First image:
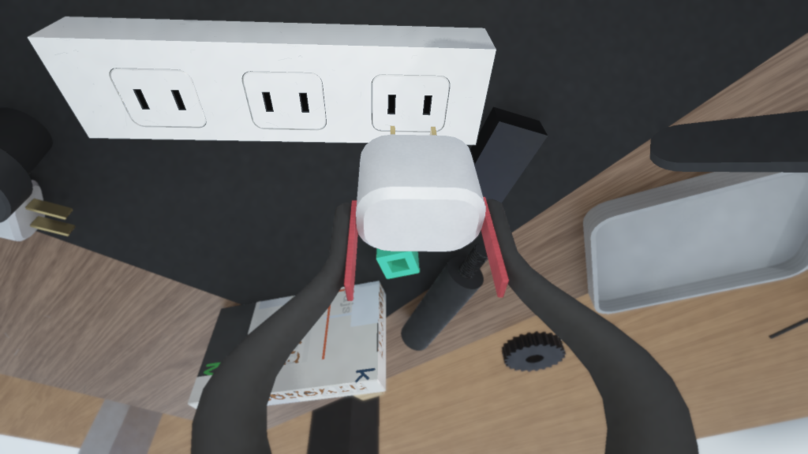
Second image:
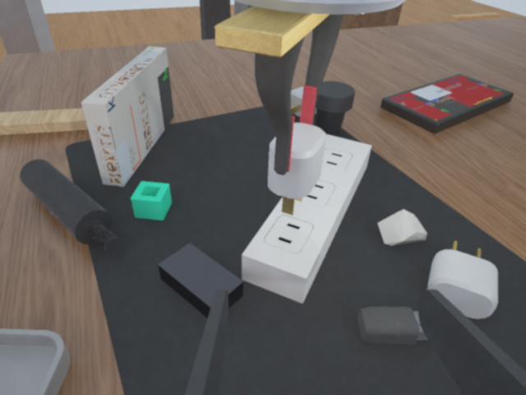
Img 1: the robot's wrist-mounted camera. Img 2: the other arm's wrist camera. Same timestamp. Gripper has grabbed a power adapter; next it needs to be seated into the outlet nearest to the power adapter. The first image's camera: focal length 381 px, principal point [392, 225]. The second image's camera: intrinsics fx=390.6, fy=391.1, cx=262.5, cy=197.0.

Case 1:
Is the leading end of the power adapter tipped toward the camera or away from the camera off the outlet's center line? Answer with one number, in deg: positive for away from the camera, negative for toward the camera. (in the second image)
0
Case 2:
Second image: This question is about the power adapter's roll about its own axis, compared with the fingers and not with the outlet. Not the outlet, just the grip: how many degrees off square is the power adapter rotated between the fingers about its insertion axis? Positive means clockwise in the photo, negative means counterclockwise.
3°
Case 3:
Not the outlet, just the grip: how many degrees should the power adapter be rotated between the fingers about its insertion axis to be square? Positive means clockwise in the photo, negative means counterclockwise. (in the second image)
-3°
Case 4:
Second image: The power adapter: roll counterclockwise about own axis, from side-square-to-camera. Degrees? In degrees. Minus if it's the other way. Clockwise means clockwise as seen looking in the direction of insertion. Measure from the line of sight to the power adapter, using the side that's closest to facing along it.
-18
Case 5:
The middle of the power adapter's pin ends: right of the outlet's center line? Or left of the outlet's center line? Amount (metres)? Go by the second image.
0.0000 m
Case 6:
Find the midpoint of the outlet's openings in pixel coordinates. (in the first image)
[409, 105]
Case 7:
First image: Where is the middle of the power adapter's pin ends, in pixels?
[412, 134]
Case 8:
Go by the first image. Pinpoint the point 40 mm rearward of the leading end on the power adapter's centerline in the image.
[420, 222]
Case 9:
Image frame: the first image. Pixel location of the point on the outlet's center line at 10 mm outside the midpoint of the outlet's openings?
[410, 119]
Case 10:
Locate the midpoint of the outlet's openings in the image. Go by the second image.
[289, 233]
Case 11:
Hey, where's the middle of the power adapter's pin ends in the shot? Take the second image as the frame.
[292, 206]
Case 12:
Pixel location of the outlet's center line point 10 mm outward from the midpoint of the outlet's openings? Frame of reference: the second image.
[290, 219]
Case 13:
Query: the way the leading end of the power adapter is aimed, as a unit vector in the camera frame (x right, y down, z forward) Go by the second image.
[-0.03, 0.79, 0.61]
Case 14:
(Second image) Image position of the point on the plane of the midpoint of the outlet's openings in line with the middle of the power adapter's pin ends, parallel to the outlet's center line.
[289, 233]
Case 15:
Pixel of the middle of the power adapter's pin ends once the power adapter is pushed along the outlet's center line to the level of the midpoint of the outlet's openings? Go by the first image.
[409, 105]
